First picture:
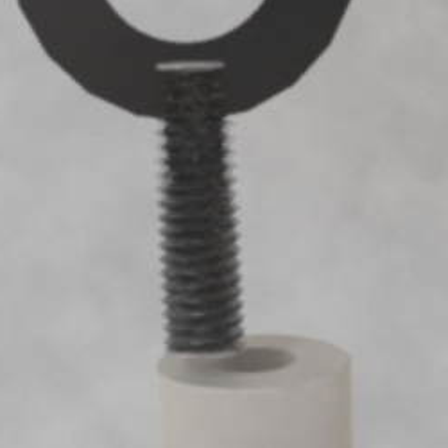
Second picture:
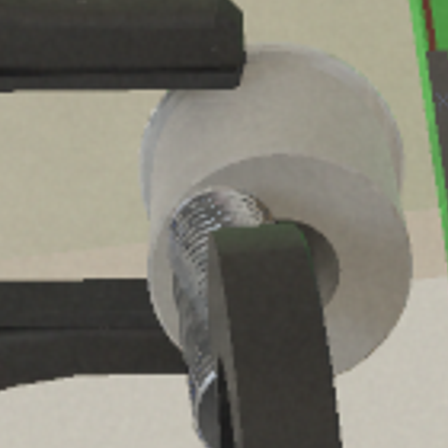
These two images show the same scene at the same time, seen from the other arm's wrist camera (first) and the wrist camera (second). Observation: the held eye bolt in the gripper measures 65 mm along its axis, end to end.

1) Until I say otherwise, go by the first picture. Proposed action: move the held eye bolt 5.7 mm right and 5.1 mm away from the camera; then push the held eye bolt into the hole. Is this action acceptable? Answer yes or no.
No. Tilt the held eye bolt's back end 4 deg toward the camera, pivoting on its tip. Then make that move, and guide it straight in.
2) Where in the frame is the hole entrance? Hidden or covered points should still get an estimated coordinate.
[252, 359]
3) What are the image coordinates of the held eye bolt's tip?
[205, 352]
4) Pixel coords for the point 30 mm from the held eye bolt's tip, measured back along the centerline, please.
[192, 91]
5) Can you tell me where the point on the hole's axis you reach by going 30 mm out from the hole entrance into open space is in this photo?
[241, 111]
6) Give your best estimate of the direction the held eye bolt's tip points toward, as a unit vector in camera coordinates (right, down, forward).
[0.04, 0.98, 0.21]
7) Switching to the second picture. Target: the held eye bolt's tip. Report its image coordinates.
[221, 233]
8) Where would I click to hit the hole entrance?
[280, 273]
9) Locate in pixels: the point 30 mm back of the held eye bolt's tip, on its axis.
[254, 393]
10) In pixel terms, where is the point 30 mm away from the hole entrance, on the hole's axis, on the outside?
[294, 436]
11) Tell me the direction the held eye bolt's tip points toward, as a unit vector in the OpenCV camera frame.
[-0.12, -0.38, 0.92]
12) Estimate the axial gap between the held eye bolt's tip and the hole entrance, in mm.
2.7 mm
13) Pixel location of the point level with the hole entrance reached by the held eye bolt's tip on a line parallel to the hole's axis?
[220, 221]
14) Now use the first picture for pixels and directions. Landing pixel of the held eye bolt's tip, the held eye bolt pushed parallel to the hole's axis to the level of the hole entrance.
[206, 373]
